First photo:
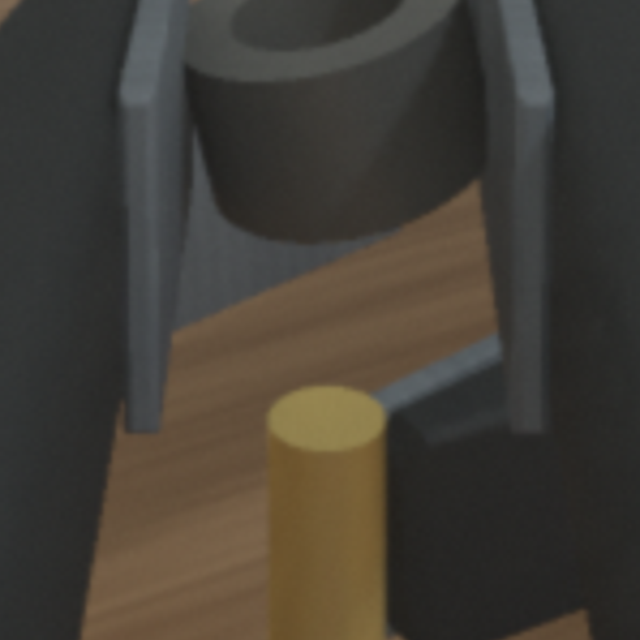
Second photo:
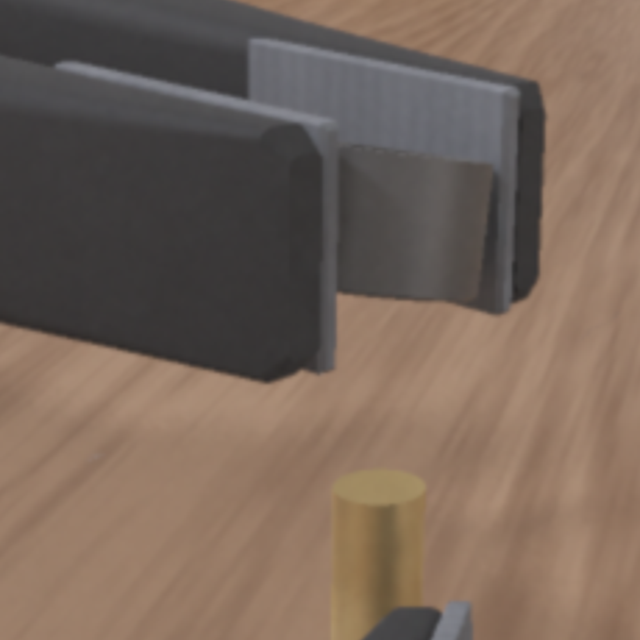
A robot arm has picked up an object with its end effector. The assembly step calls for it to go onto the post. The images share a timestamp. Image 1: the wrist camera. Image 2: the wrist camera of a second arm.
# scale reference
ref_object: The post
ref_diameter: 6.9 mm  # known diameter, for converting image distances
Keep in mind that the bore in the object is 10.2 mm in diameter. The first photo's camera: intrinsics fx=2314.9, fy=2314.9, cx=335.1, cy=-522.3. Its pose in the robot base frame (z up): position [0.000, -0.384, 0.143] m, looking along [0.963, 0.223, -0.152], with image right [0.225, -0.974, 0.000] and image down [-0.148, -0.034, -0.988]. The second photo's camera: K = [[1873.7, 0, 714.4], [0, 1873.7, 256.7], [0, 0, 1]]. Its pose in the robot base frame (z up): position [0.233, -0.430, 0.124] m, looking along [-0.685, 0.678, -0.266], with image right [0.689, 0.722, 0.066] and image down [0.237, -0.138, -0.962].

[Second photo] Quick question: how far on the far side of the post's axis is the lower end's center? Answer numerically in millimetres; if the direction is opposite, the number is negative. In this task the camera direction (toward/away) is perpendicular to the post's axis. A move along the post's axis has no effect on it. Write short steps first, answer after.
The second photo: lower end at [361, 285], post at [379, 486]
The first photo: lower end at [355, 164], post at [326, 417]
Let g be the gap along the axis, d the offset away from the second photo's camera, and s the offset to the right in the second photo
s ≈ -1.5 mm
In the second photo it looks 14.5 mm out along the axis: 0.92 g + 0.39 d = 14.5
In the first photo it looks 1.6 mm across the axis (right is positive): -0.73 d - 0.68 s = 1.6
Solving: g = 16.1 mm, d = -0.8 mm
Answer: -0.8

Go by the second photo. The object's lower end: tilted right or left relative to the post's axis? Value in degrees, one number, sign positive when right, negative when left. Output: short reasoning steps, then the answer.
Lower end at [361, 285]
10 mm back along its center line: [378, 148]
If it were straight, that would be at [364, 150]
The difference has a component of 14.2 px right
At about 14.2 px/mm, that's 14.2 / 14.2 = 1.0 mm
Its back end leans asin(1.0 / 10) = 6° that way, so its lower end points left
Answer: -6

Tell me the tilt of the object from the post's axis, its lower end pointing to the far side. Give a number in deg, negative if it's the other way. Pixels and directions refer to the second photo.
-11
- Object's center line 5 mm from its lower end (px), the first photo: [336, 85]
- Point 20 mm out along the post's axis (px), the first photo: [326, 94]
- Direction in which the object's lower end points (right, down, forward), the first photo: [0.21, 0.95, 0.21]
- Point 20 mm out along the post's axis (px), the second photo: [384, 230]
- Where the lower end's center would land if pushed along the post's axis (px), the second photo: [358, 491]
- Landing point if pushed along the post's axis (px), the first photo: [354, 423]
